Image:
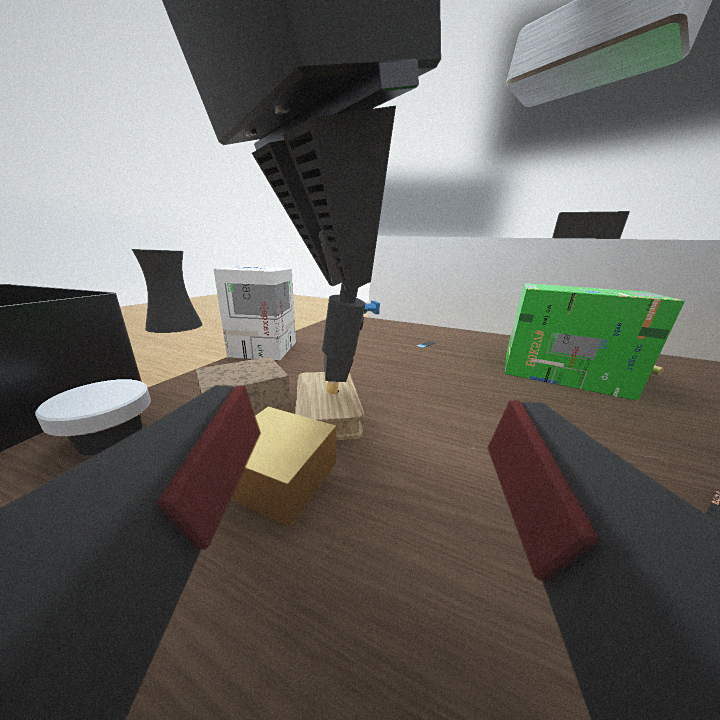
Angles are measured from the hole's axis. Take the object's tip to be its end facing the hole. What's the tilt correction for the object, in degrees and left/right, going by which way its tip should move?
8° right
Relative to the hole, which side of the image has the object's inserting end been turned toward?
Left
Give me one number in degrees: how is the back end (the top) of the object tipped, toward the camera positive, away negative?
+8°
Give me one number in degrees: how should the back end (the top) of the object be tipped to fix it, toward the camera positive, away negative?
-8°
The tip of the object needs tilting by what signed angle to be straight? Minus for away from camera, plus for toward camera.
+8°
